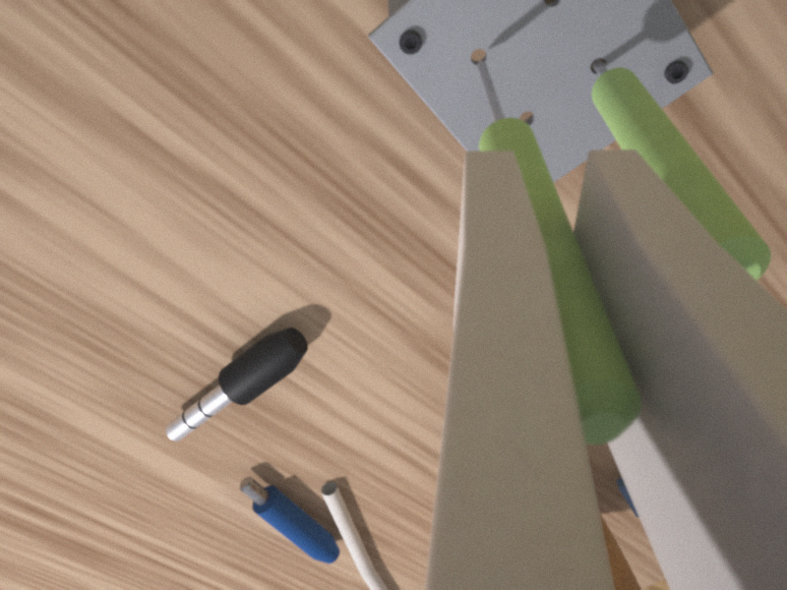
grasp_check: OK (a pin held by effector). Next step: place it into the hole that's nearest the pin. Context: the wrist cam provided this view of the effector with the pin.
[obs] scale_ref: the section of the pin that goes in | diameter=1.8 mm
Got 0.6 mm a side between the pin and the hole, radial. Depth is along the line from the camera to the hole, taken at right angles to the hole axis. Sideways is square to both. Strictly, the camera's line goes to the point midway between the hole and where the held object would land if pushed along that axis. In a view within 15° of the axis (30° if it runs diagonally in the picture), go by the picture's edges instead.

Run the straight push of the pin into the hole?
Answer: Yes. It's lined up and straight, so guide it straight in.
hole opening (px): (478, 57)
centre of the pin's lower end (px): (479, 60)
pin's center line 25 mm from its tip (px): (498, 117)
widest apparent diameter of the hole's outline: 17 px
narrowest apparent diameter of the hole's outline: 16 px
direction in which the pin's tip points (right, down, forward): [-0.02, -0.62, 0.78]
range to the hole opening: 14.2 cm
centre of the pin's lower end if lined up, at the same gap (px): (480, 61)
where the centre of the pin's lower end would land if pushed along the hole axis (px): (478, 56)
